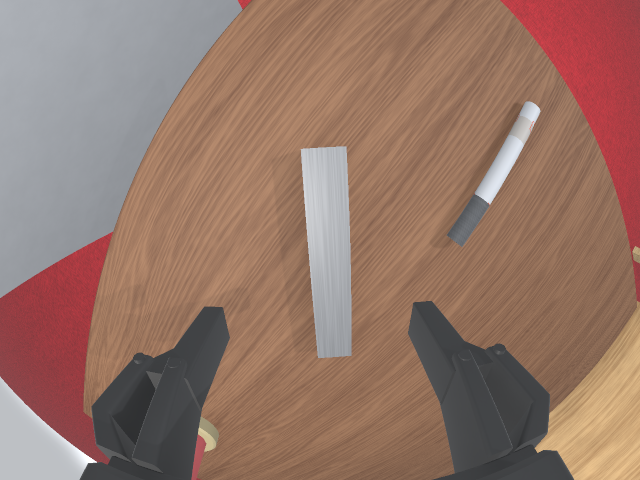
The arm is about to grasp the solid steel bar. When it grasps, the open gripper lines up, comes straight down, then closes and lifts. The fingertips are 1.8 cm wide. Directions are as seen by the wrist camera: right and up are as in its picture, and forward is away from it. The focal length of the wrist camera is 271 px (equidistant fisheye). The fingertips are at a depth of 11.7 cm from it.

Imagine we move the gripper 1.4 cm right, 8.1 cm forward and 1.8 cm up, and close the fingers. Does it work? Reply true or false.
true

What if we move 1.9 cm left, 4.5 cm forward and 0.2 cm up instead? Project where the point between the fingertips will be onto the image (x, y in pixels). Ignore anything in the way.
(287, 297)

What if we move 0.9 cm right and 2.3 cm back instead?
(344, 343)
